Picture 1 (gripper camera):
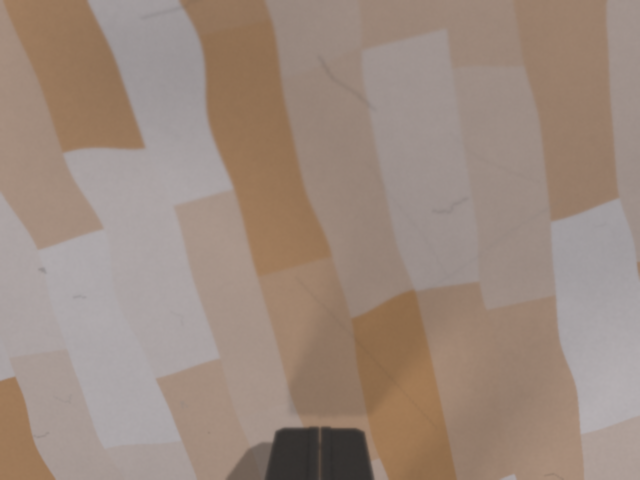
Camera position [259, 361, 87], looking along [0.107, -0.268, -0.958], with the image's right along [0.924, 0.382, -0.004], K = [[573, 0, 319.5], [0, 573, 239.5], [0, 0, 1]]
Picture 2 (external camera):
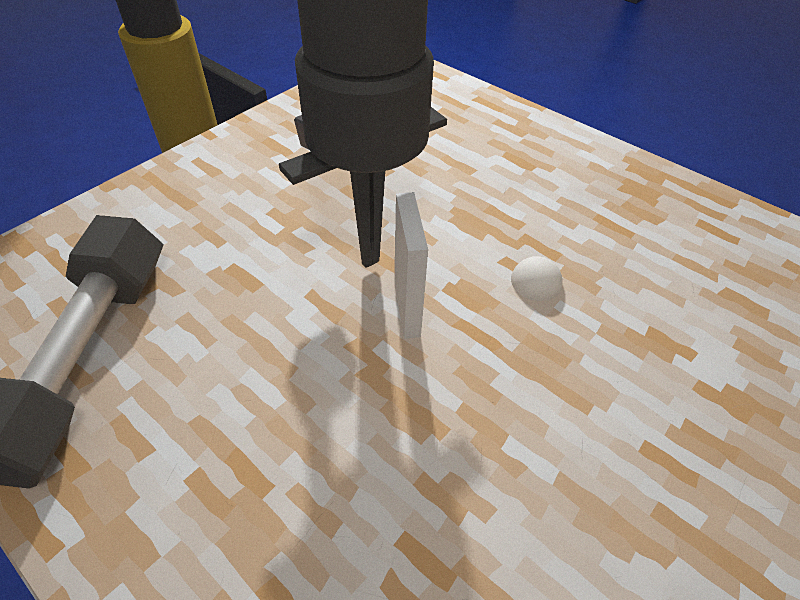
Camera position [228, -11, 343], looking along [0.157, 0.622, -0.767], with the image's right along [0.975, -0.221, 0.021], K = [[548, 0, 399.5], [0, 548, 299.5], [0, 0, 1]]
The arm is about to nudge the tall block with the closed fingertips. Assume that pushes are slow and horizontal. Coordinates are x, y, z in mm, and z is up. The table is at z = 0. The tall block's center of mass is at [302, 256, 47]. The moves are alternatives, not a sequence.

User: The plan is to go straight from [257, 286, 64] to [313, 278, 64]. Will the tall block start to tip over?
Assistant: Yes

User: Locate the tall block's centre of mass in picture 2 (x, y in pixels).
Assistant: [409, 268]

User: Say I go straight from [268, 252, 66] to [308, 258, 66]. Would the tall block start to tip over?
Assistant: Yes
